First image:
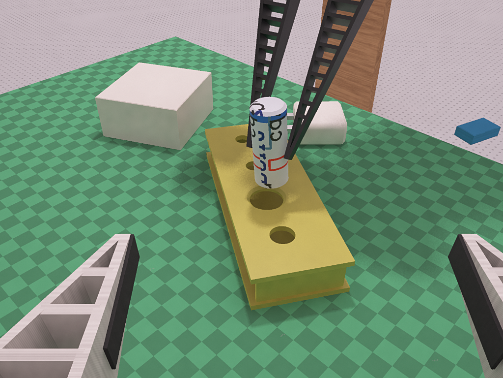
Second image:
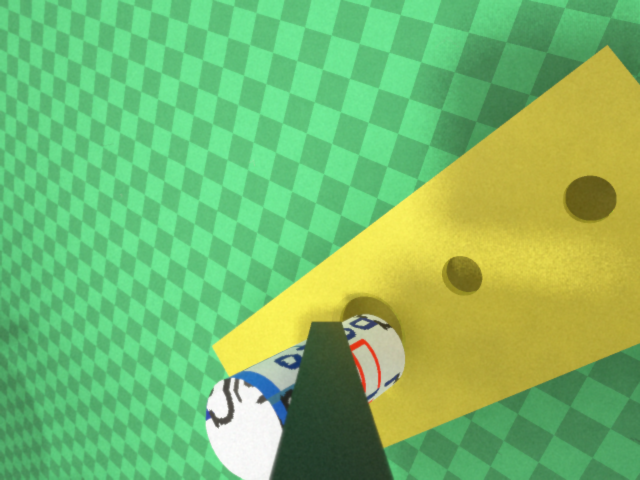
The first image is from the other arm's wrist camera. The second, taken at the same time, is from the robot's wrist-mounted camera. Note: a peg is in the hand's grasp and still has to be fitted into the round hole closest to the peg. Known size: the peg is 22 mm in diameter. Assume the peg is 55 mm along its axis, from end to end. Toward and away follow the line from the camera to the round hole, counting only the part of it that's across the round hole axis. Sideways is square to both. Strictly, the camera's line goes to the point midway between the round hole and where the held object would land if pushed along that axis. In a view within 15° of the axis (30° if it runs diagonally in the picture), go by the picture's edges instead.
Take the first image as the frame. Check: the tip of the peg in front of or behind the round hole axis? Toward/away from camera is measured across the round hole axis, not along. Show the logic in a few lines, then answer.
The first image: tip at [271, 180], round hole at [266, 197]
The second image: tip at [373, 349], round hole at [366, 332]
Let g be the gap along the axis, d the offset away from the first image's camera, and s the offset to the right in the first image
s ≈ 3.0 mm
In the first image it looks 11.3 mm out along the axis: 0.78 g + 0.62 d = 11.3
In the second image it looks 1.4 mm out along the axis: 0.58 g - 0.76 d + 0.28 s = 1.4
Solving: g = 9.4 mm, d = 6.4 mm
Answer: Behind
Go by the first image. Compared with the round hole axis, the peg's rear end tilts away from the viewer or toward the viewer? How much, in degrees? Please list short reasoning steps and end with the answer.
If it were straight, the peg would be seen about 53° from end-on
It's seen about 53° from end-on
Its rear end leans 53 - 53 = 0°
Answer: 0°
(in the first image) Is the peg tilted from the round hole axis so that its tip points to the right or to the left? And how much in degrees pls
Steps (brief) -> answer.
Tip at [271, 180]
50 mm back along its center line: [268, 112]
If it were straight, that would be at [274, 111]
The difference has a component of 5.7 px to the left
At about 1.7 px/mm, that's 5.7 / 1.7 = 3.4 mm
Its rear end leans asin(3.4 / 50) = 4° that way, so its tip points to the right
Answer: Right, 4°
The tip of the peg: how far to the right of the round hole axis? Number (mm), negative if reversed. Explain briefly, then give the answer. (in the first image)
Tip at [271, 180], round hole at [266, 197]
Gap along the axis ≈ 9.3 mm
Pushed straight in, it lands at [271, 191]
Its miss has a component of 4.5 px to the right
Scale that way ≈ 1.51 px/mm
Offset = 4.5 / 1.51 = 3.0 mm
Answer: 3.0
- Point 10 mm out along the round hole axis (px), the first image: [266, 185]
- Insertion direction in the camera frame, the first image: [0.00, 0.78, 0.62]
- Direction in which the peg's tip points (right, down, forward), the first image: [0.07, 0.78, 0.63]
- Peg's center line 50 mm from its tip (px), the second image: [255, 422]
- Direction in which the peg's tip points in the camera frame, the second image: [0.58, -0.12, 0.81]
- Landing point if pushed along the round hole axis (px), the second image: [387, 338]
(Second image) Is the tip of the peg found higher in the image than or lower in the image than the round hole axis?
Lower
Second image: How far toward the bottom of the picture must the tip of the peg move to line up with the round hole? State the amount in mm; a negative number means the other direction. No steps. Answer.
-5.2
